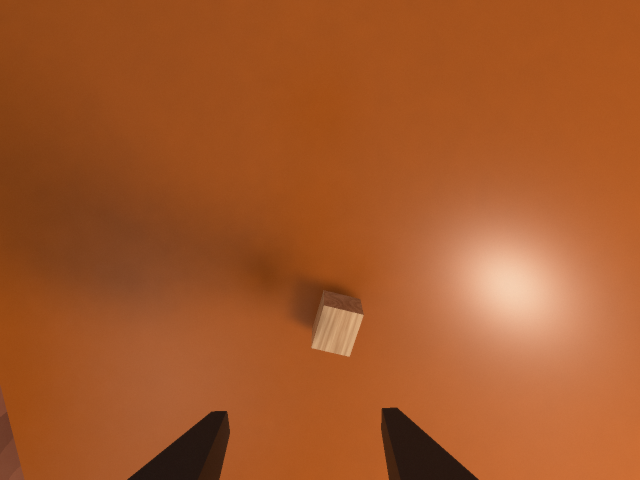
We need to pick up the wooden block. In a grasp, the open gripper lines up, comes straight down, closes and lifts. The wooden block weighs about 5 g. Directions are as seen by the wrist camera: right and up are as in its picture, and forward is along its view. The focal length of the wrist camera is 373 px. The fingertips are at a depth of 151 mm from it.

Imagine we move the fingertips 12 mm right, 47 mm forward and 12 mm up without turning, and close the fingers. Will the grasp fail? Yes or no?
Yes

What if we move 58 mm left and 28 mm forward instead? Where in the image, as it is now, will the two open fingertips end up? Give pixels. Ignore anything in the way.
(122, 393) and (251, 390)

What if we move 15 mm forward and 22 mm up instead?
(236, 355) and (375, 352)

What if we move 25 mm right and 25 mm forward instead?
(294, 395) and (425, 392)

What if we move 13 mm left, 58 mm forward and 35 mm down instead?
(231, 434) and (341, 432)

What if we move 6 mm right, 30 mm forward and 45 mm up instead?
(256, 298) and (383, 295)

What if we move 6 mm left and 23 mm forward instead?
(228, 397) and (360, 394)
